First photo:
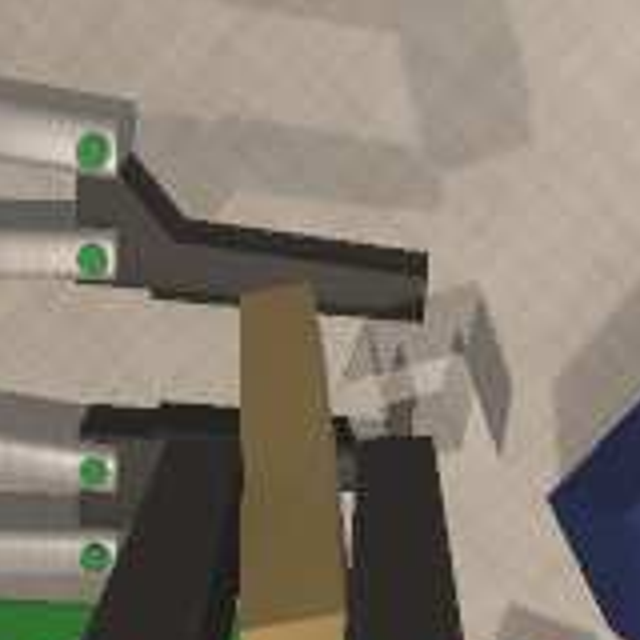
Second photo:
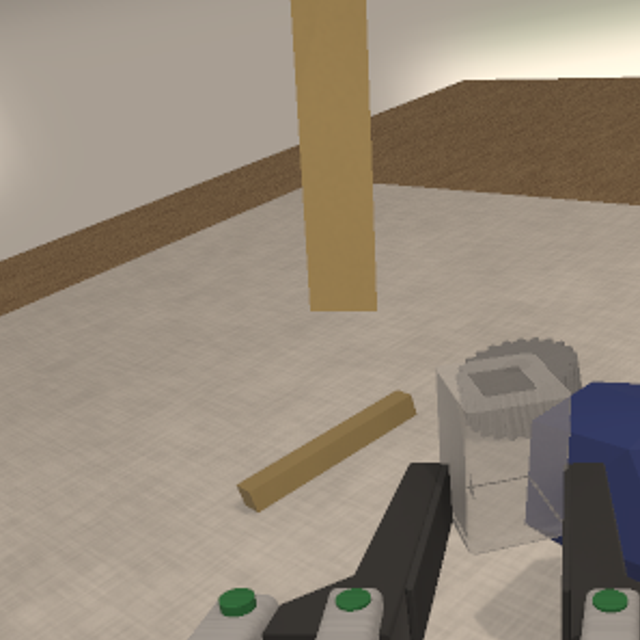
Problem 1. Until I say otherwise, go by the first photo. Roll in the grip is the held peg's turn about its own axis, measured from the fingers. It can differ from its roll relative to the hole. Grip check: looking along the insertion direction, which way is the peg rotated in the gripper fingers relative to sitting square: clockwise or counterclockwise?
Counterclockwise
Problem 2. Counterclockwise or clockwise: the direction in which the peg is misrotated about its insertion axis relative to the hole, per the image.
clockwise
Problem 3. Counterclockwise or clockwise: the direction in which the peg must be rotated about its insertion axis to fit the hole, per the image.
counterclockwise
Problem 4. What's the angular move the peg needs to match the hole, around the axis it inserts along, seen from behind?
10.0 degrees counterclockwise
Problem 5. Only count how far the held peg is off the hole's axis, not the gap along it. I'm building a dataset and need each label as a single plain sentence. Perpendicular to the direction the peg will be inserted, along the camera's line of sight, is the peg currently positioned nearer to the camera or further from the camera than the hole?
It is positioned nearer to the camera.
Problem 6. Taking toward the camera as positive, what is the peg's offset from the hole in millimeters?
16.1 mm
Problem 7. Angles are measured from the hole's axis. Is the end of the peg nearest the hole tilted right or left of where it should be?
left
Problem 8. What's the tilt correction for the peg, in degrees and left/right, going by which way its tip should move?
11.7° right
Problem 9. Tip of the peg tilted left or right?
Left
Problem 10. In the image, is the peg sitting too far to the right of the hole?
No
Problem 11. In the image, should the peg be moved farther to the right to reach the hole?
Yes
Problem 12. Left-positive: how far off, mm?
21.6 mm
